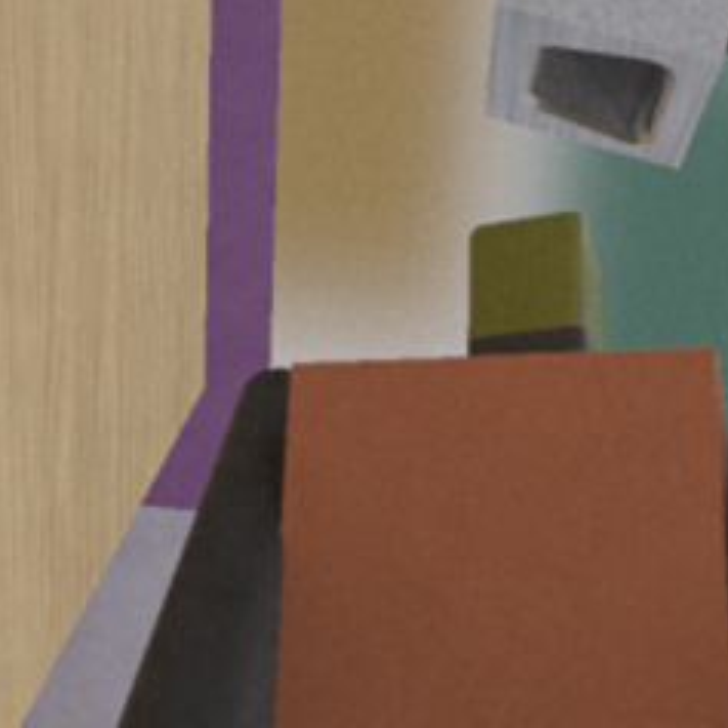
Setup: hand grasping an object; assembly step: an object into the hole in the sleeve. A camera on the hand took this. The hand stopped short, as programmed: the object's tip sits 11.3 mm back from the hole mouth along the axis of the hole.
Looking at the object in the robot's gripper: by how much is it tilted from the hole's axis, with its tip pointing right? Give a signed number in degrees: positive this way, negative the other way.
-15
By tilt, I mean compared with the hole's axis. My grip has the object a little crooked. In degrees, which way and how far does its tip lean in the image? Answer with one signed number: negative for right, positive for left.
15°
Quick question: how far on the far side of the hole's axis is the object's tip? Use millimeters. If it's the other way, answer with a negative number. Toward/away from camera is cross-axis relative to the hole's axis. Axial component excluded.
2
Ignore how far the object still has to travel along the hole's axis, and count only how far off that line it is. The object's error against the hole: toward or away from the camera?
Away
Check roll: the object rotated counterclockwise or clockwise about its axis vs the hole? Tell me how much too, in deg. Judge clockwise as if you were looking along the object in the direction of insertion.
Counterclockwise, 11°
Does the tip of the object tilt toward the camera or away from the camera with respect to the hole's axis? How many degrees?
Away, 3°
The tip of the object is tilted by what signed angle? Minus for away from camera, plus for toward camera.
-3°
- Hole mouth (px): (593, 92)
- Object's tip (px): (535, 245)
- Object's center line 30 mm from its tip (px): (536, 708)
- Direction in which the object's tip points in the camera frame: [0.00, -0.89, 0.45]
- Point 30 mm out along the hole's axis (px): (480, 512)
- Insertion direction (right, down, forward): [0.26, -0.87, 0.41]
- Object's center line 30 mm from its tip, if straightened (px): (414, 691)
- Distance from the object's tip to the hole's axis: 3 mm
